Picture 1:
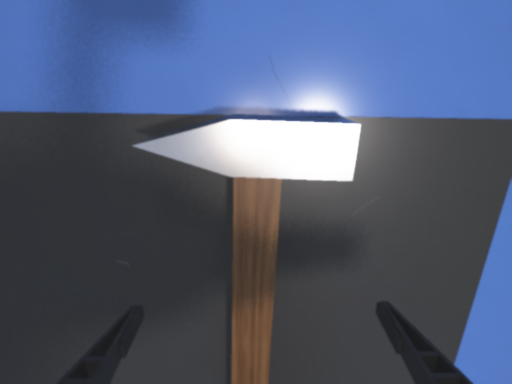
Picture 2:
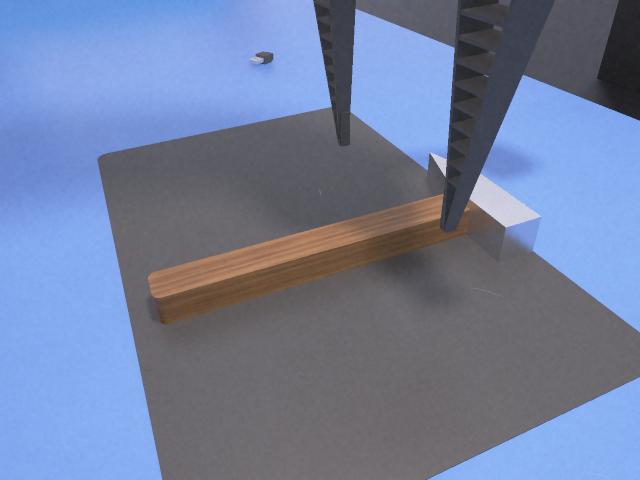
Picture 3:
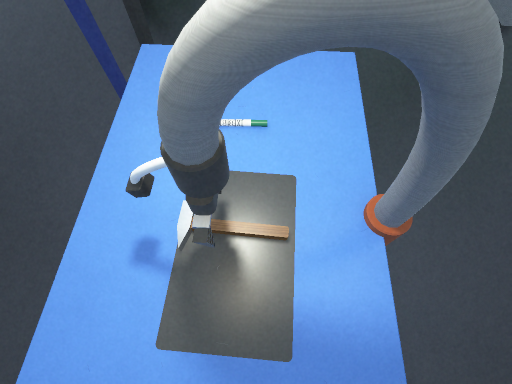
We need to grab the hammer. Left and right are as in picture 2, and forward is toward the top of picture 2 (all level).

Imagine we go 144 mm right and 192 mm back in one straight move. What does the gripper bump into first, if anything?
Nothing
